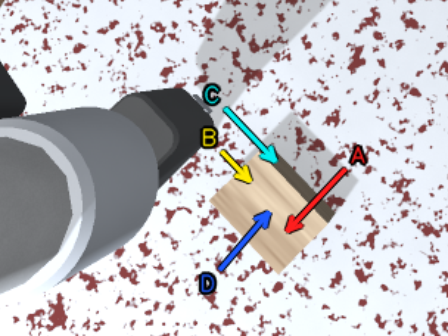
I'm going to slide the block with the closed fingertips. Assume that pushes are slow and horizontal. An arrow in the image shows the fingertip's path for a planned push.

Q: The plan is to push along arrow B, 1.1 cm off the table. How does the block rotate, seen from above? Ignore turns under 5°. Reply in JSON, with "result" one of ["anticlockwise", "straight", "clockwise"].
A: {"result": "straight"}
